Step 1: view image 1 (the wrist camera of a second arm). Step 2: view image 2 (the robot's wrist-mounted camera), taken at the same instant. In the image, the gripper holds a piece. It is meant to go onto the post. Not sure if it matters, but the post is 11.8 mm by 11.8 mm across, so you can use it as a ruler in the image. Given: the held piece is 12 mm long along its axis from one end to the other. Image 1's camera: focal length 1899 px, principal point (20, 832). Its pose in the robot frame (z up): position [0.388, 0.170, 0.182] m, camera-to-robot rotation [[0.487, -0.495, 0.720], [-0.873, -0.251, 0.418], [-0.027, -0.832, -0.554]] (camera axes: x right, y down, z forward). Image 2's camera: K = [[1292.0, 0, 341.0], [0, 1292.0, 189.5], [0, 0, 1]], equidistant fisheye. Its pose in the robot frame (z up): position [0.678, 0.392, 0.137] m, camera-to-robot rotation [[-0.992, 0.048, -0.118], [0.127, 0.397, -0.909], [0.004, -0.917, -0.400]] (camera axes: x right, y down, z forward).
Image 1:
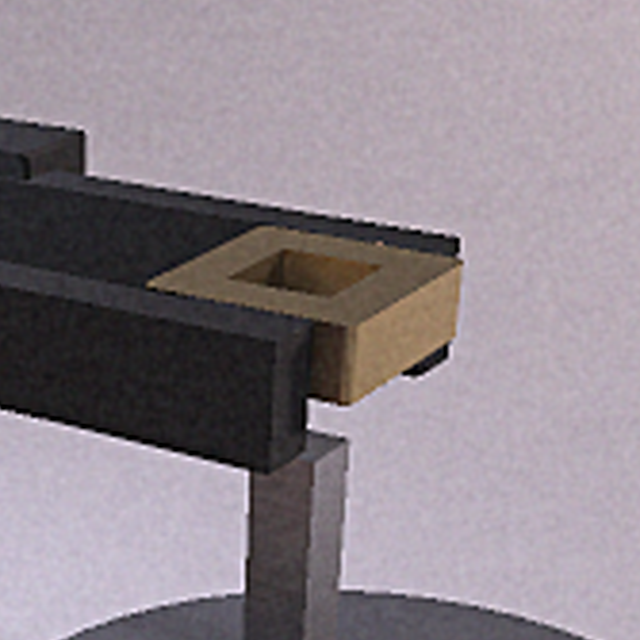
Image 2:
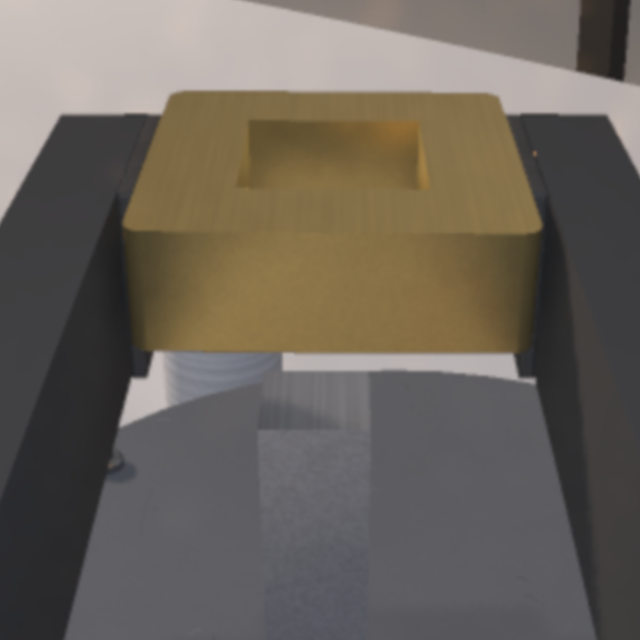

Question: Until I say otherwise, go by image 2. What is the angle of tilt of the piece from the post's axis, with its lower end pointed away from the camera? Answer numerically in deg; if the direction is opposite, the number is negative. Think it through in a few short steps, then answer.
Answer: If it were straight, the piece would be seen about 63° from end-on
It's seen about 63° from end-on
Its top leans 63 - 63 = 0°
Answer: 0
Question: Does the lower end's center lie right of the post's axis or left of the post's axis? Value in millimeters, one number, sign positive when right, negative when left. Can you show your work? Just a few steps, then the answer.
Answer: Lower end at (332, 263), post at (315, 399)
Gap along the axis ≈ 16.4 mm
Pushed straight on, it lands at (332, 398)
Its miss has a component of 17.4 px right
Scale that way ≈ 9.26 px/mm
Offset = 17.4 / 9.26 = 1.9 mm
Answer: 1.9
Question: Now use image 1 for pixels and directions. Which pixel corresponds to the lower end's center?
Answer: (301, 349)
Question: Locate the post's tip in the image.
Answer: (300, 443)
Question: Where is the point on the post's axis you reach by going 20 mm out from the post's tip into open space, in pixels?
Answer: (307, 323)
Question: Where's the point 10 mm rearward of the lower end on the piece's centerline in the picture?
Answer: (305, 286)
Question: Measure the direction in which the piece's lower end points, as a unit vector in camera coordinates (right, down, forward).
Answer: [0.03, 0.83, 0.56]
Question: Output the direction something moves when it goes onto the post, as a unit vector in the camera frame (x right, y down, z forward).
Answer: [0.03, 0.83, 0.55]
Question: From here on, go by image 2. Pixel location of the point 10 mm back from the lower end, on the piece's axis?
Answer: (333, 172)
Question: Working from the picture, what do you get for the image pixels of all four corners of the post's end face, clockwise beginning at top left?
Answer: (263, 370), (368, 371), (371, 430), (257, 429)
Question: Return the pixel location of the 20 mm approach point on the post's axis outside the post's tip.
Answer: (314, 232)
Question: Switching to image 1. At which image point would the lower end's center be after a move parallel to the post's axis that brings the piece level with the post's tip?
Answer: (295, 447)
